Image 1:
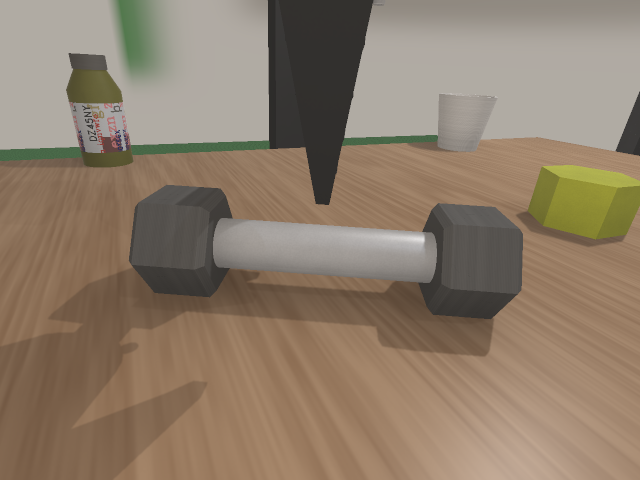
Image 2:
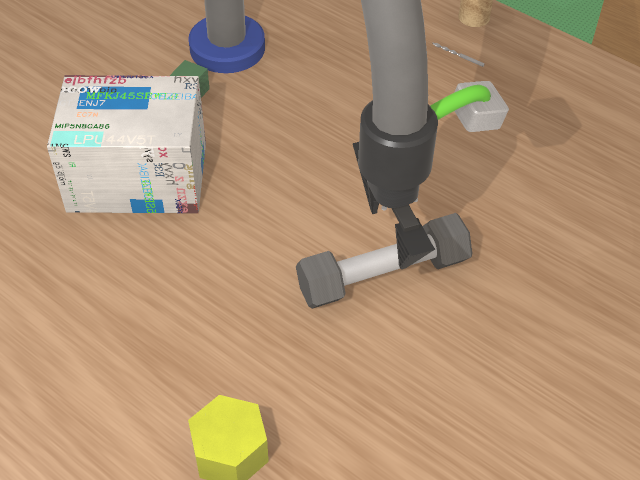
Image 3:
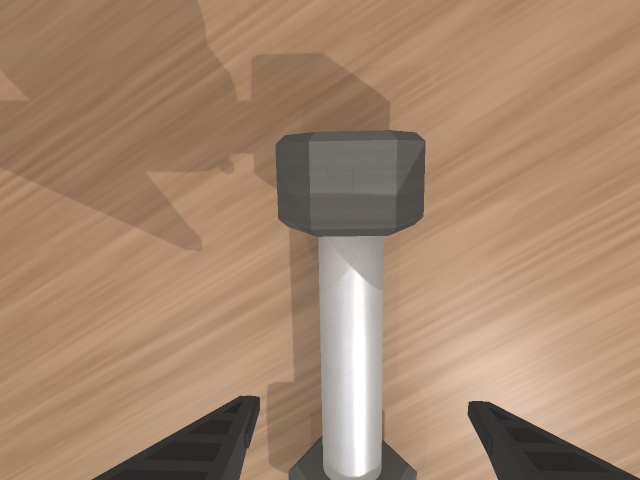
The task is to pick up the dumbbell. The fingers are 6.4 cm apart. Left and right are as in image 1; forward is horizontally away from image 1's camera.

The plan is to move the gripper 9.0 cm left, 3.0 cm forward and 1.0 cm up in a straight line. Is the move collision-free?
Yes.
